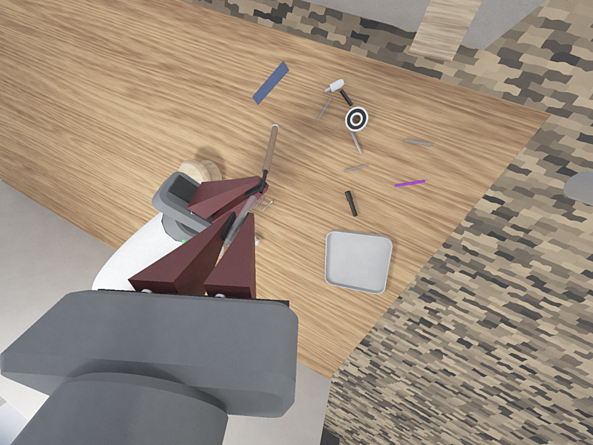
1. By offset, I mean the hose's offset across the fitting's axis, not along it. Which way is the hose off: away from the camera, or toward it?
away
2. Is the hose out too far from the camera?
Yes
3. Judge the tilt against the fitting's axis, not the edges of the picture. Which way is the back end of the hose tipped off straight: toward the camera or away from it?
The back end is tipped away from the camera.
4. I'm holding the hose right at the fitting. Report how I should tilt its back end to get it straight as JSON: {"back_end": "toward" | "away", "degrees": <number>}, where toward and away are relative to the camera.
{"back_end": "toward", "degrees": 8.8}
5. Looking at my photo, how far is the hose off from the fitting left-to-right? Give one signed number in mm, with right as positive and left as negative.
-5.0 mm
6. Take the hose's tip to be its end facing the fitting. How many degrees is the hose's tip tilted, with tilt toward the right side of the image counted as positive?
14.8°
